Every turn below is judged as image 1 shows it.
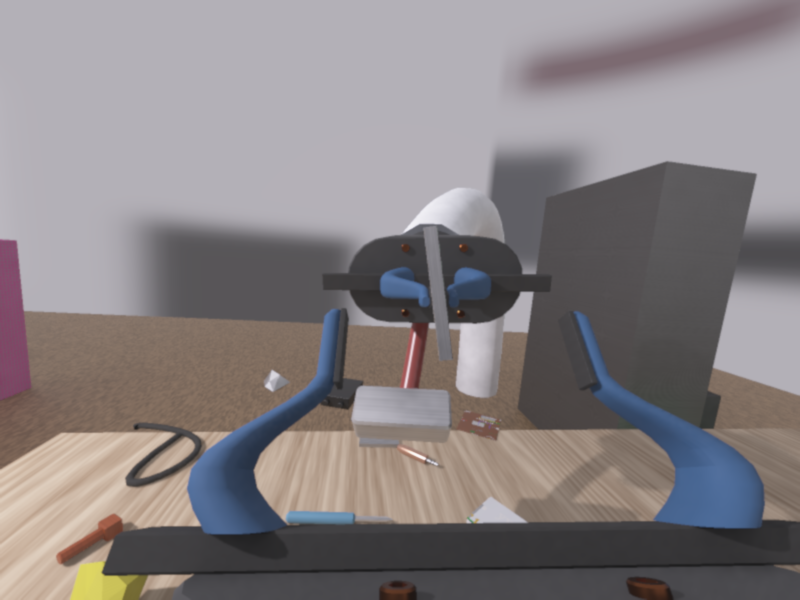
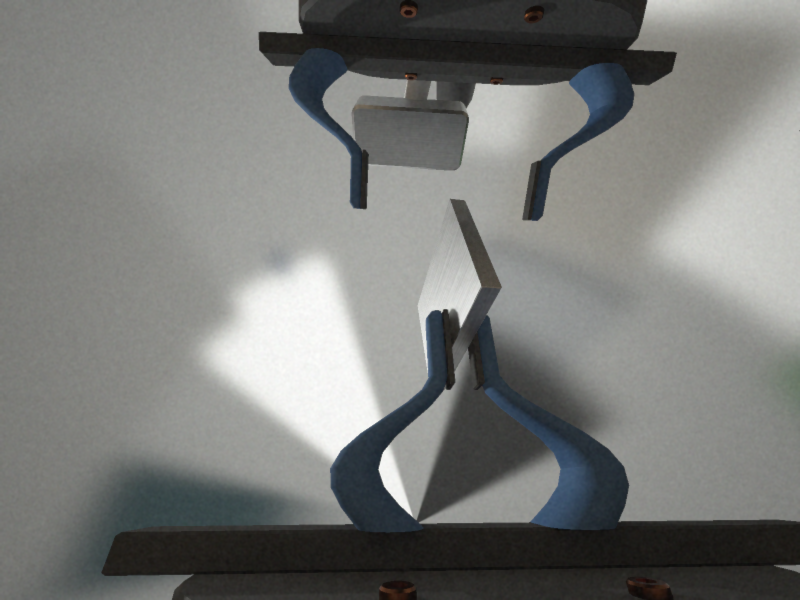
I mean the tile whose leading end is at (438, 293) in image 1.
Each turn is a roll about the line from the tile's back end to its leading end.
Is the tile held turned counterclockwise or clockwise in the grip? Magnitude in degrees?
7° counterclockwise
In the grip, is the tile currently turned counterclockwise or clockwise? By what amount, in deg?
7° counterclockwise
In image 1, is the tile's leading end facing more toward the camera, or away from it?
Toward
